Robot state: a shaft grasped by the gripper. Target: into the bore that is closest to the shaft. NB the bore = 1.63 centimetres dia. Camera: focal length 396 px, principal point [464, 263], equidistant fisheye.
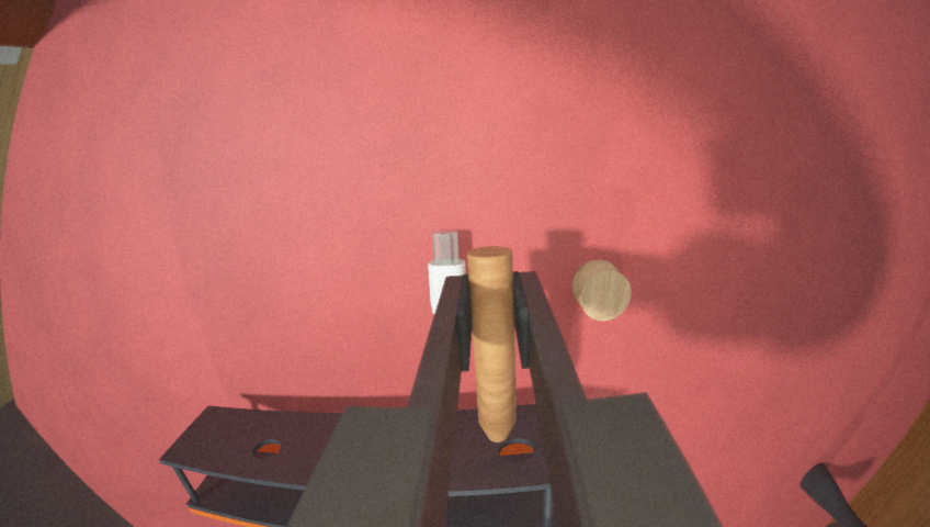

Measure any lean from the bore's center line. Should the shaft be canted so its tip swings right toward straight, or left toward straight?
Right

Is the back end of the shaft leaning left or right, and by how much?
Right, 2°

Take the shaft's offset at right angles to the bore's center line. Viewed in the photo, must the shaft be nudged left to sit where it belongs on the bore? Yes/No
No

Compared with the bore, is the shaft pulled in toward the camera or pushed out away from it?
Pulled in
